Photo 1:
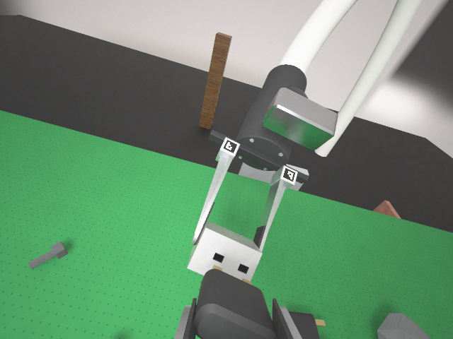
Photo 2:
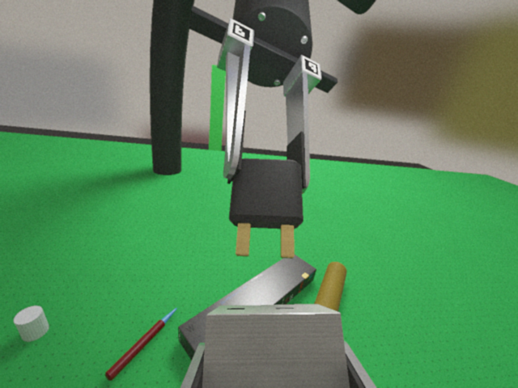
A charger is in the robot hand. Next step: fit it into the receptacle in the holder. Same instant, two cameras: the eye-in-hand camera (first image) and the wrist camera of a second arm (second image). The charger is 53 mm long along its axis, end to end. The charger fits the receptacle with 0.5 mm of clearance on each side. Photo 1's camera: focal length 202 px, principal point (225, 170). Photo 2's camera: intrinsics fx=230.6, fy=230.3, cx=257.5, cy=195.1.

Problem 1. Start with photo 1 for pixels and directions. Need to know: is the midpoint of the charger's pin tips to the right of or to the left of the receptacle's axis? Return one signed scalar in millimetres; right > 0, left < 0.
-2.2

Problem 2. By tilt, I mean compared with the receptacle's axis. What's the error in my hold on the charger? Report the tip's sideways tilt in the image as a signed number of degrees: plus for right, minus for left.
5°

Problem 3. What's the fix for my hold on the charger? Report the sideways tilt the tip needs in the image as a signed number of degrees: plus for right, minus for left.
-5°
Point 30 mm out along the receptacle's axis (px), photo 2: (259, 241)
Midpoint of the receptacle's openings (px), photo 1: (230, 263)
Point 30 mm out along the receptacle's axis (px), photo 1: (236, 281)
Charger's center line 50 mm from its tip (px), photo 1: (235, 333)

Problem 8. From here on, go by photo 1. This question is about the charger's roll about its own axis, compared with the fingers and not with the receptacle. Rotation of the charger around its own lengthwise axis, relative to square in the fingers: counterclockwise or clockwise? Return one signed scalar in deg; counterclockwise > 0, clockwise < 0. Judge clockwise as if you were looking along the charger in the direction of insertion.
-24
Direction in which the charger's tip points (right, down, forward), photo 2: [-0.04, 0.91, -0.42]
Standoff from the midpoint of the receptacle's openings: 22.7 mm

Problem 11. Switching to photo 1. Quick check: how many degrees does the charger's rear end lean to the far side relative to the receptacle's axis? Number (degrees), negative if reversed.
1
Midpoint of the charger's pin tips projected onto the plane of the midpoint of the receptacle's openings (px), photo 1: (227, 262)
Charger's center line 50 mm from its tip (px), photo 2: (267, 168)
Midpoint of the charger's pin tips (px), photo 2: (264, 256)
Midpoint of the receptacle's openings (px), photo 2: (260, 308)

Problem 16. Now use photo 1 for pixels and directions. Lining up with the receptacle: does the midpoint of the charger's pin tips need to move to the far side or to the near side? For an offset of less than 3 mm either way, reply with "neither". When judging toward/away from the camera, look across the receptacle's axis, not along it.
neither
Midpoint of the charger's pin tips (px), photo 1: (231, 275)
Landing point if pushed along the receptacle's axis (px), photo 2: (265, 308)

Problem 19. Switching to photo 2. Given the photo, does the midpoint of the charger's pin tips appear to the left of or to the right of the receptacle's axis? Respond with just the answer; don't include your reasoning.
Right

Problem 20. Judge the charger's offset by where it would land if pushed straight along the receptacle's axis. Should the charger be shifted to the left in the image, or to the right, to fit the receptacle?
It should be shifted to the left.

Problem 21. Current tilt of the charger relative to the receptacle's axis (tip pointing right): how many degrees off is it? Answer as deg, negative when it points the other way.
-3
